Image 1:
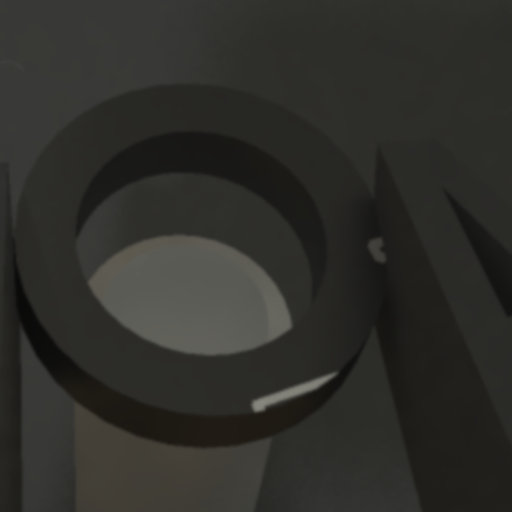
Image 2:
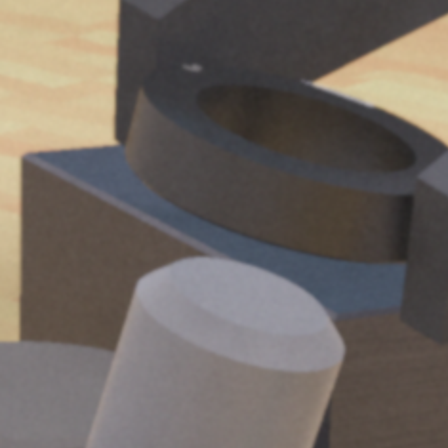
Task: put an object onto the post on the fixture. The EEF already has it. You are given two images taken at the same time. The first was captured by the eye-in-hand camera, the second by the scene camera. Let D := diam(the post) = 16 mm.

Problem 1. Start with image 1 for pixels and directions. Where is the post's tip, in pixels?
(184, 319)

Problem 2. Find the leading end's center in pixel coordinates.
(191, 276)

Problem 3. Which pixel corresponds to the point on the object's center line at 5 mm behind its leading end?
(200, 240)

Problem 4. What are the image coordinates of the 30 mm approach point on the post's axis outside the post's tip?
(211, 79)

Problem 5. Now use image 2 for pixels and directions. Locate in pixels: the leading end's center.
(287, 197)

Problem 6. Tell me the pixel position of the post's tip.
(249, 295)

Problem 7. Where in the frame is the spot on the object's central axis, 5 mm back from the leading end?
(305, 133)

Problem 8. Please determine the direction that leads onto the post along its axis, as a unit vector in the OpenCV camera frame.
[-0.33, 0.85, 0.42]

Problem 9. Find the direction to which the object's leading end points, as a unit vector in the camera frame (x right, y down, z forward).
[-0.29, 0.88, 0.39]

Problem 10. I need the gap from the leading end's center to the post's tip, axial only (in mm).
8

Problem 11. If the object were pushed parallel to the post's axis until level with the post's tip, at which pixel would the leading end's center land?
(255, 294)

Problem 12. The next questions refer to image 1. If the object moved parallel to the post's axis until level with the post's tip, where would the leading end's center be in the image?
(185, 329)

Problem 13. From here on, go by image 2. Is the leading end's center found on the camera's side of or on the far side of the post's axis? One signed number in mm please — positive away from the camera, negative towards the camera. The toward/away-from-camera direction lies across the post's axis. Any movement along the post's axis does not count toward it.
1

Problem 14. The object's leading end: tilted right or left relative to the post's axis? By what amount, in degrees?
3 deg right

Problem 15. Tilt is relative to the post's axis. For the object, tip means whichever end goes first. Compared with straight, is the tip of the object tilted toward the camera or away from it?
The tip is tilted 2° toward the camera.
